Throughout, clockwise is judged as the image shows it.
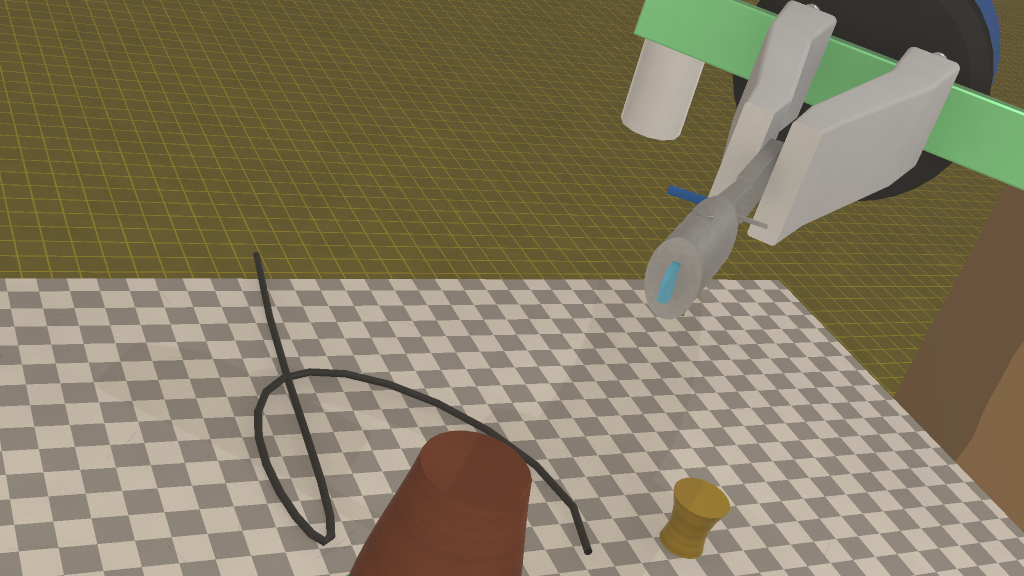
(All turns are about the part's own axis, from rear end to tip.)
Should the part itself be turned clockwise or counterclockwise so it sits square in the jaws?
clockwise
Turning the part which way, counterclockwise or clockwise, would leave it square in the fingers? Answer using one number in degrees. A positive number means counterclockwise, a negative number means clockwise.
-5.1
